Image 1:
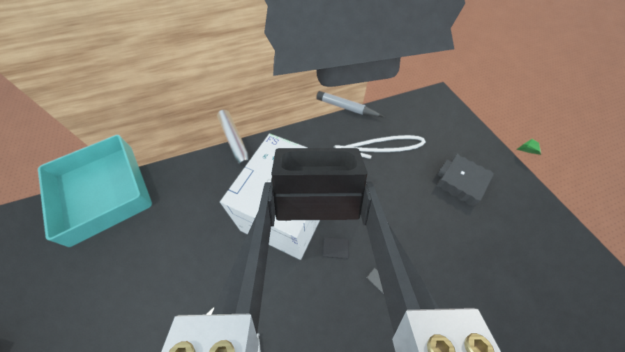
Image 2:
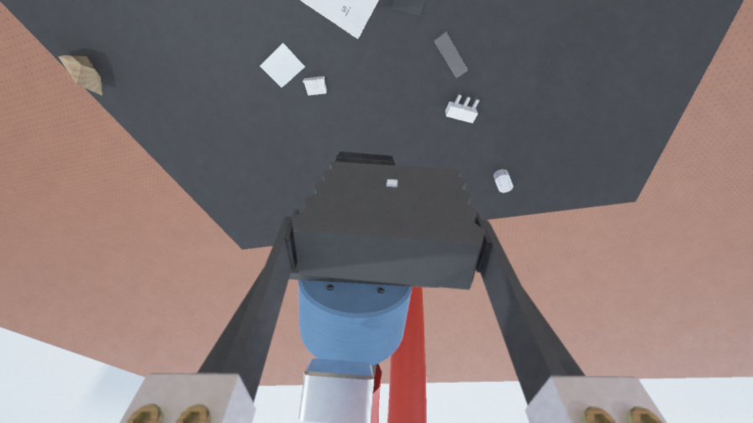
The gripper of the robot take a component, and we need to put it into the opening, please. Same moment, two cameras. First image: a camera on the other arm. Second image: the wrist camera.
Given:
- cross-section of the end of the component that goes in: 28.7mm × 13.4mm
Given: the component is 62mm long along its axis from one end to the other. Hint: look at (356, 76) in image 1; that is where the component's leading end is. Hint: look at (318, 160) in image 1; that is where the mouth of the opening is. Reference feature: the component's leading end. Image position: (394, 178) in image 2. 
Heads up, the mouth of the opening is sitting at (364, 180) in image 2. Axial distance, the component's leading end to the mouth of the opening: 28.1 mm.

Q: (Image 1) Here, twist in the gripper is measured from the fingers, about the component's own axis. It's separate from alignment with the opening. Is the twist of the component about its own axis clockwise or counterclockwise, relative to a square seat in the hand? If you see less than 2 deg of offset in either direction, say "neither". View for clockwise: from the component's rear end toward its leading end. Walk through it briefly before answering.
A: Across its leading end, its midline runs from (319, 81) to (394, 70)
Square in the fingers, that would run from (319, 81) to (394, 70)
So it's rolled about 0°
So: neither
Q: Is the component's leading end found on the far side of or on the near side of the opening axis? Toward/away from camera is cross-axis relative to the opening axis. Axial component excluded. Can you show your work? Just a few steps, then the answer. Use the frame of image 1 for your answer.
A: Image 1: leading end at (356, 76), opening at (318, 160)
Image 2: leading end at (394, 178), opening at (364, 180)
Let g be the gap along the axis, d the offset away from image 1's camera, and s the offset to the right in image 1
s ≈ 12.0 mm
In image 1 it looks 30.8 mm out along the axis: 0.85 g + 0.53 d - 0.04 s = 30.8
In image 2 it looks -1.5 mm out along the axis: 0.34 g - 0.93 d + 0.17 s = -1.5
Solving: g = 28.0 mm, d = 14.1 mm
So: far side
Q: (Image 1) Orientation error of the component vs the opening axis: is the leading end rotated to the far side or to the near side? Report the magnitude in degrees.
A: far side, 6 deg
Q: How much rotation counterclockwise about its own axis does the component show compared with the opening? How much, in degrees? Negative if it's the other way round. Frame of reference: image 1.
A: 4
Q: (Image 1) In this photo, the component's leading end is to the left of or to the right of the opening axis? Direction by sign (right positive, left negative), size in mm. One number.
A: 12.0
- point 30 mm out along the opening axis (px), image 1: (321, 80)
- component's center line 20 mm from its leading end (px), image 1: (357, 11)
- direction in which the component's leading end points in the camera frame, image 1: [0.11, 0.75, 0.65]
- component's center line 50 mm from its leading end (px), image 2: (386, 238)
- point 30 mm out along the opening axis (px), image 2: (363, 201)
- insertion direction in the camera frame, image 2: [-0.02, -0.43, 0.90]
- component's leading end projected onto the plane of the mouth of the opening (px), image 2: (390, 161)
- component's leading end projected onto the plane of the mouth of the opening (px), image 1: (349, 144)
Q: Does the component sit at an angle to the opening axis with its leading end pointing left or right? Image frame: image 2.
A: right
